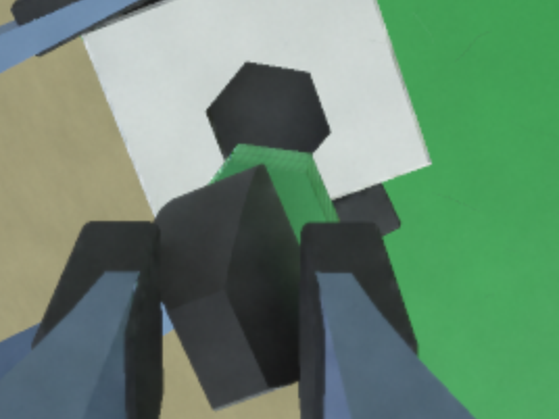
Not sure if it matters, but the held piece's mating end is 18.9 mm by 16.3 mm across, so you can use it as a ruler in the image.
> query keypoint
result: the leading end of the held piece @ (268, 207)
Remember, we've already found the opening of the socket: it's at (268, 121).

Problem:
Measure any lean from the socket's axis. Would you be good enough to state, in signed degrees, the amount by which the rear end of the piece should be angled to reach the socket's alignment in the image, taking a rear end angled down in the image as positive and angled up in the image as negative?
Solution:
-2°

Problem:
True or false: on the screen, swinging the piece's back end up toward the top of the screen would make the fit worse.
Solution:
False

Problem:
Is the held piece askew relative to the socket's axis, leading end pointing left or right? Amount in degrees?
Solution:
6° right

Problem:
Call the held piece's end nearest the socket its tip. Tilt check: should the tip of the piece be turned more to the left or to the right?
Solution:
left

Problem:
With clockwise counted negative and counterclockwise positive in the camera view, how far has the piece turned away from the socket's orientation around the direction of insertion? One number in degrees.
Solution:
+3°

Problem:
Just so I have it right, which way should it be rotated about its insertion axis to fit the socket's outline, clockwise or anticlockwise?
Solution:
Clockwise

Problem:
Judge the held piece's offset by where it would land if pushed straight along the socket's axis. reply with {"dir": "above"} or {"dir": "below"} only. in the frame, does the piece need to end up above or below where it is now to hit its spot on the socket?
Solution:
{"dir": "above"}

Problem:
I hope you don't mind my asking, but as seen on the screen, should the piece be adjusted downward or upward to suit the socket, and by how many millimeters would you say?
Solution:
Upward, 5.7 mm

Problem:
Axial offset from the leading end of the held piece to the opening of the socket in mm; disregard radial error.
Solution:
Hard to tell from nearly end-on: about 24 to 47 mm. A look from the side would settle it.

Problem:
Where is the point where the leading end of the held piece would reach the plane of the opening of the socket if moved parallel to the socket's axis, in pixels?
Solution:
(265, 159)

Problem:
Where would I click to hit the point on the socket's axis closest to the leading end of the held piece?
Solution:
(271, 164)

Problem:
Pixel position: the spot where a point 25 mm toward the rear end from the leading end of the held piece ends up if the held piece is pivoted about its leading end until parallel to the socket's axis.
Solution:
(270, 258)
